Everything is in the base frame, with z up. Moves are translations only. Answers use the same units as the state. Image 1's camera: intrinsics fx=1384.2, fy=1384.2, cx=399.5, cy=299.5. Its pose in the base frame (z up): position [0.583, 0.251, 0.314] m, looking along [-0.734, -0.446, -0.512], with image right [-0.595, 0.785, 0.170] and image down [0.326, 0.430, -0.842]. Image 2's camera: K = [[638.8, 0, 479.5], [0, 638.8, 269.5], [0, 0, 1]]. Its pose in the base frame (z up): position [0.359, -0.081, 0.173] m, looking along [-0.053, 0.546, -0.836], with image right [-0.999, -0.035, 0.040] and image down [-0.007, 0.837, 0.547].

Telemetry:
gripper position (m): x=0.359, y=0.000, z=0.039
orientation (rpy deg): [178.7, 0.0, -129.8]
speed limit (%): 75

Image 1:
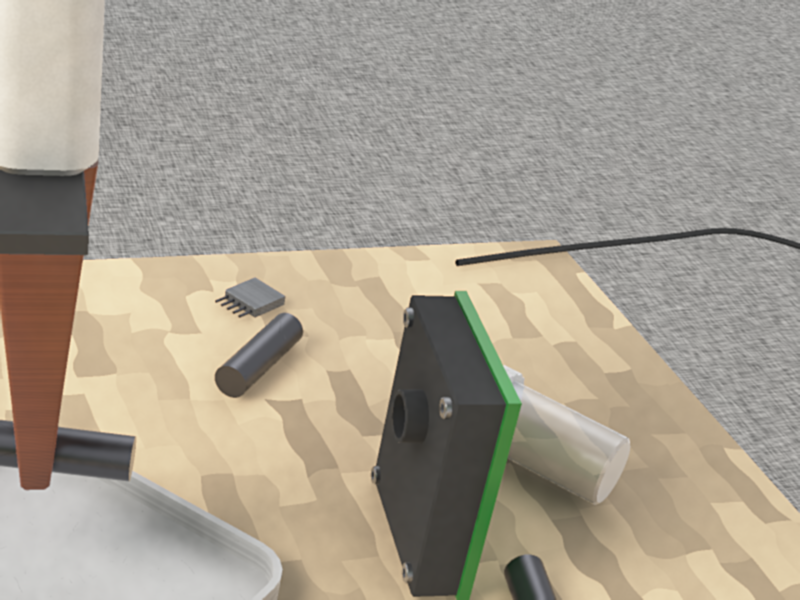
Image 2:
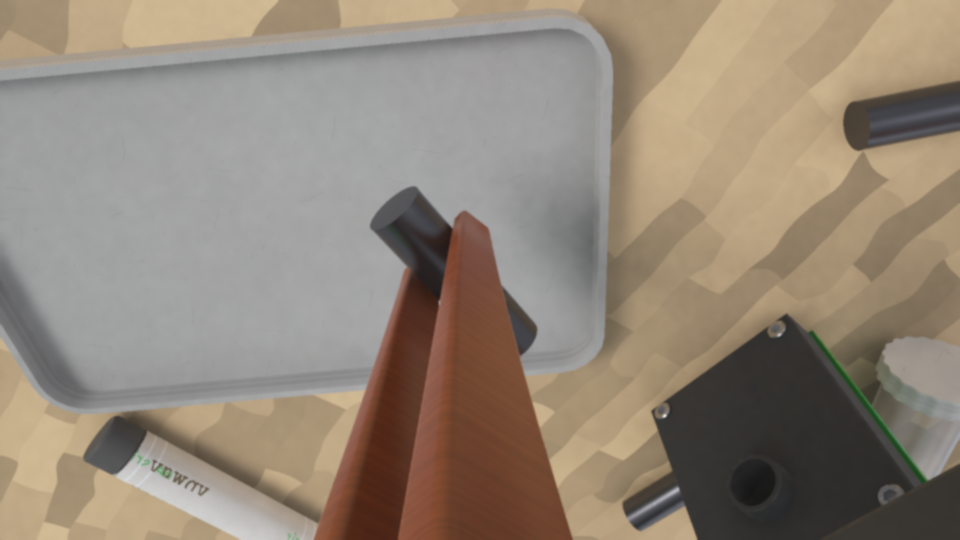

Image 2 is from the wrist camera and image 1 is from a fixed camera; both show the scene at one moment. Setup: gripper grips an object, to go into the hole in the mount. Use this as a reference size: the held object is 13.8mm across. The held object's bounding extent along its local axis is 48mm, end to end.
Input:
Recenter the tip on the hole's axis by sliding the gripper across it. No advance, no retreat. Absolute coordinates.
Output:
x=0.352, y=-0.008, z=0.047
